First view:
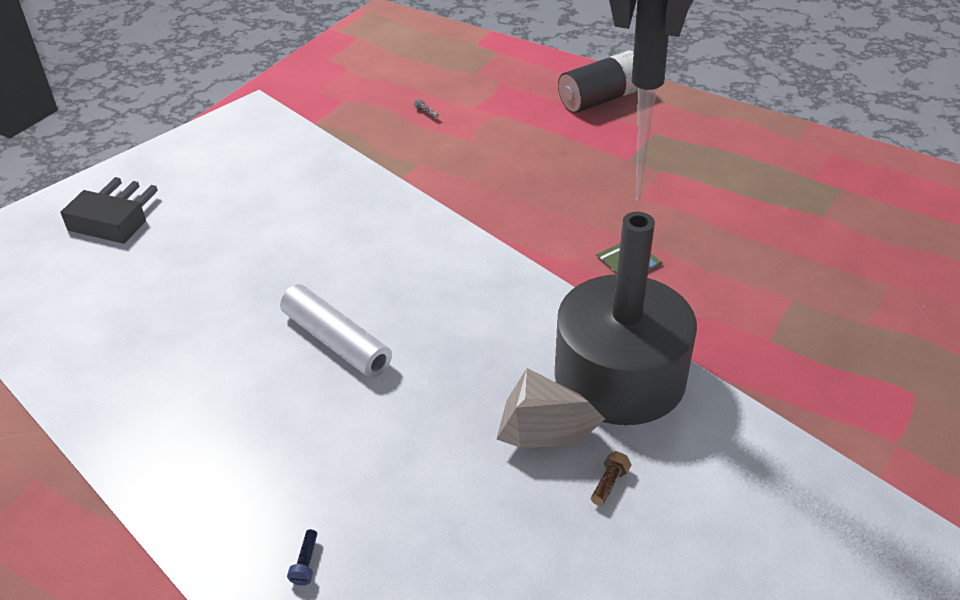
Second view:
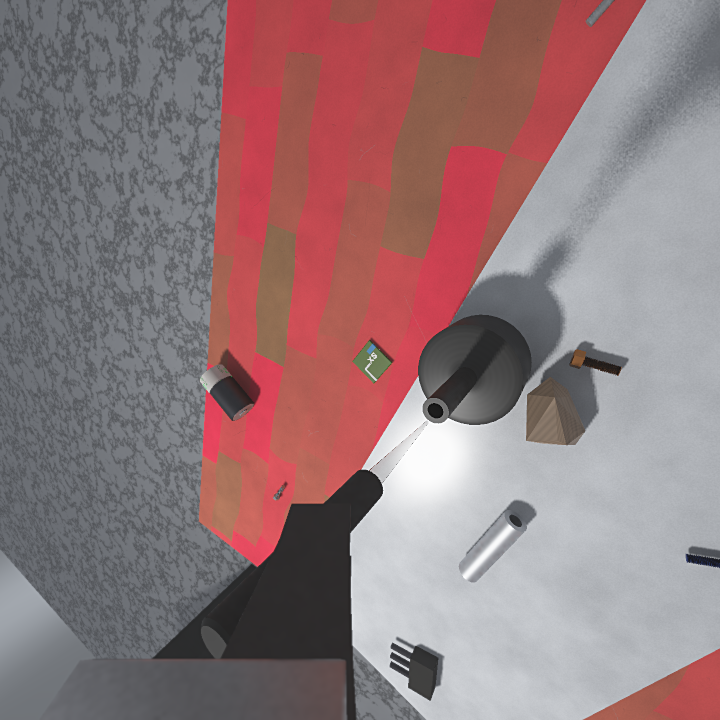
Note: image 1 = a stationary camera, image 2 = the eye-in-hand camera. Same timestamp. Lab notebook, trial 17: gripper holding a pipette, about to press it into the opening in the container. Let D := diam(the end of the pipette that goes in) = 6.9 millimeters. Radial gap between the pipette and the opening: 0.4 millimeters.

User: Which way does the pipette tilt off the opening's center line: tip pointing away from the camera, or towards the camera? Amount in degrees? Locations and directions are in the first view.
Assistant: towards, 2 deg

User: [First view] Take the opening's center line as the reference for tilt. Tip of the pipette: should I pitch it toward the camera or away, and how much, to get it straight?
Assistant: Away, 2°

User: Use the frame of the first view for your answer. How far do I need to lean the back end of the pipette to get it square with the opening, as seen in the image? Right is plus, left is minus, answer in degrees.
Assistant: 2°

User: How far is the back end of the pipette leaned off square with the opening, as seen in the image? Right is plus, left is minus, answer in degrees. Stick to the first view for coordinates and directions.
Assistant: -2°
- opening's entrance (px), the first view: (638, 221)
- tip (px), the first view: (637, 200)
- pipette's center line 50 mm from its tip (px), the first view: (647, 85)
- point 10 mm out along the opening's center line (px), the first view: (641, 201)
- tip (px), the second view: (427, 421)
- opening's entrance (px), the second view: (435, 410)
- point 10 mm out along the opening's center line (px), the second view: (427, 419)
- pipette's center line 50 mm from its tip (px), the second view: (370, 482)
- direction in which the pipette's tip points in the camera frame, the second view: [0.52, -0.28, 0.80]
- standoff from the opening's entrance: 10.3 mm
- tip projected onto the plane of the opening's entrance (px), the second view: (435, 413)
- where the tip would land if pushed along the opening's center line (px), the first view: (635, 220)

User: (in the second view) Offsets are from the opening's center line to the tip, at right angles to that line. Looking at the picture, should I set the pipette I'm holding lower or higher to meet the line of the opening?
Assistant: higher

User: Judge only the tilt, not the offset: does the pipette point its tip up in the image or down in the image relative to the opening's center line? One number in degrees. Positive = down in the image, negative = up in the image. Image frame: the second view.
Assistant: -2
